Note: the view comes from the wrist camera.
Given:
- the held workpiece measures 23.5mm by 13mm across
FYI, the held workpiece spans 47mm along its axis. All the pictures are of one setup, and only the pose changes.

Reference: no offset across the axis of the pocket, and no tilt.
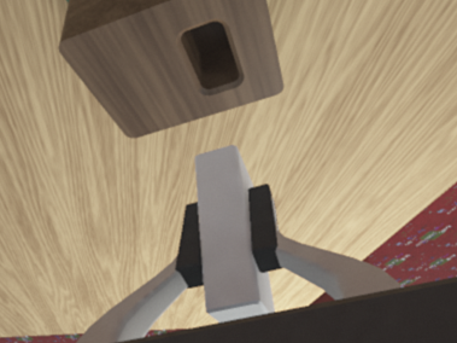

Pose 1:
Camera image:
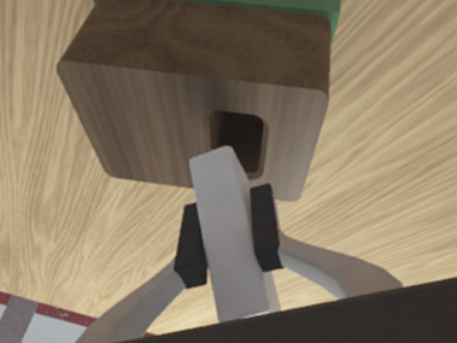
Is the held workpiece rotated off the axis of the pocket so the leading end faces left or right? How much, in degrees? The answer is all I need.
left, 21 deg
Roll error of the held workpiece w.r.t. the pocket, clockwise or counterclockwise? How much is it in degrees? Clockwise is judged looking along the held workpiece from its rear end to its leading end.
counterclockwise, 17 deg
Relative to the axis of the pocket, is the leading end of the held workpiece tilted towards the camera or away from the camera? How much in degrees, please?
towards, 3 deg
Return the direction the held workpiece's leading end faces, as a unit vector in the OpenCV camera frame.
[-0.20, -0.89, 0.40]

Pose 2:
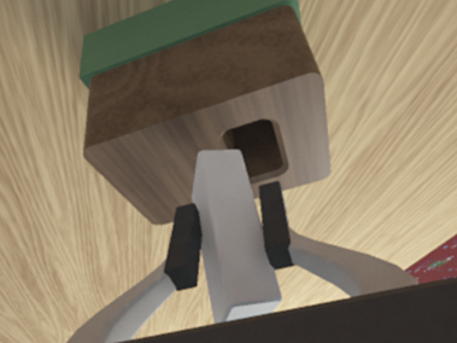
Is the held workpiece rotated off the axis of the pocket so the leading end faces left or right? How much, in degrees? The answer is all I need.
left, 3 deg
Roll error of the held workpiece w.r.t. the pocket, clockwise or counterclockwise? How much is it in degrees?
clockwise, 27 deg
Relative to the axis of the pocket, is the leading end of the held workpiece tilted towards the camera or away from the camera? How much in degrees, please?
0 deg
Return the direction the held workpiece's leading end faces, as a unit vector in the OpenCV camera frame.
[-0.20, -0.84, 0.51]

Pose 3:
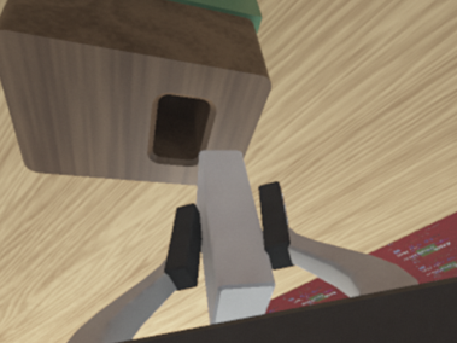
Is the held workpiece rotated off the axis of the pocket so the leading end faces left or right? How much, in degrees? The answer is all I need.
left, 1 deg
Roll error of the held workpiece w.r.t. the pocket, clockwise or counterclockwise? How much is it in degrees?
counterclockwise, 7 deg
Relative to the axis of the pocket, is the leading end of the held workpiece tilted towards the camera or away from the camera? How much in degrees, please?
away, 6 deg
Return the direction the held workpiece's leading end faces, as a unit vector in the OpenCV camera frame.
[-0.15, -0.75, 0.64]

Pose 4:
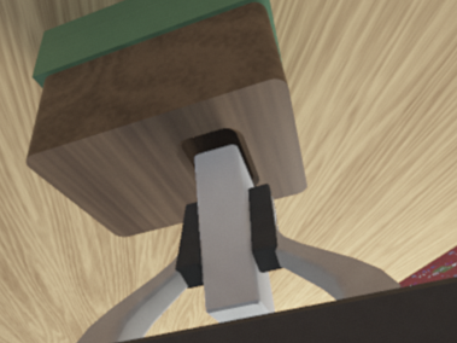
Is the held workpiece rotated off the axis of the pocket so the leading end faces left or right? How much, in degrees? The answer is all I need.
0 deg
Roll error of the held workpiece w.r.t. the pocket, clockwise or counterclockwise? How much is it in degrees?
0 deg
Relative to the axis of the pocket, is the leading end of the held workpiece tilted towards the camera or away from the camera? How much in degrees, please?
0 deg
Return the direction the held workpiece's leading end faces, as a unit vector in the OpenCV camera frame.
[-0.11, -0.86, 0.50]

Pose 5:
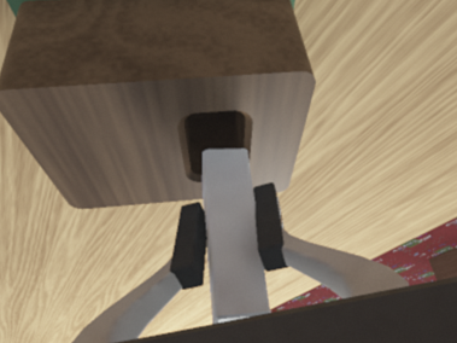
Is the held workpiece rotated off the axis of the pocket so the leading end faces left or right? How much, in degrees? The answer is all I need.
right, 1 deg
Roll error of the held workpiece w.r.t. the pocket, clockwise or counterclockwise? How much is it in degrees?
clockwise, 4 deg
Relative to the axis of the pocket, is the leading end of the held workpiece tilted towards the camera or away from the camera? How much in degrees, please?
towards, 4 deg
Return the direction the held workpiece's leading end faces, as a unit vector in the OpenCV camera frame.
[-0.10, -0.91, 0.40]

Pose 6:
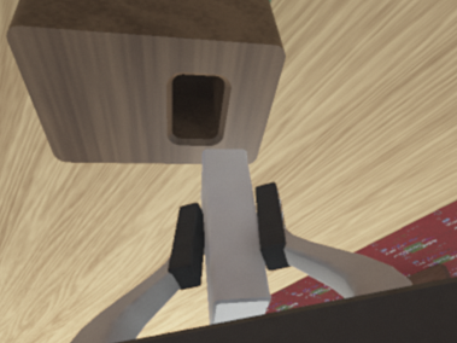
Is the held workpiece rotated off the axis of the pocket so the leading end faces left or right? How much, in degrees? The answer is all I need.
0 deg
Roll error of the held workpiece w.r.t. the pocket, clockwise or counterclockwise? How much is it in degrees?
counterclockwise, 2 deg
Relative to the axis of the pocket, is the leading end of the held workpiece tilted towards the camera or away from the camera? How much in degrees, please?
away, 2 deg
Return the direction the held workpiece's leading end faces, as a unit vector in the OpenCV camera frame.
[-0.10, -0.83, 0.55]

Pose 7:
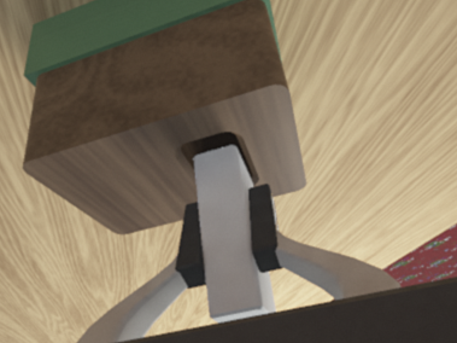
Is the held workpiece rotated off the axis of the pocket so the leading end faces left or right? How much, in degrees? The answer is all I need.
0 deg
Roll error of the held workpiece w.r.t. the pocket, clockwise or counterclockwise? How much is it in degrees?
0 deg
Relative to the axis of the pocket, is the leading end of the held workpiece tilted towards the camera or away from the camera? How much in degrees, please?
0 deg
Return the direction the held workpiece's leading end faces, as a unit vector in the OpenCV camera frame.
[-0.13, -0.88, 0.45]
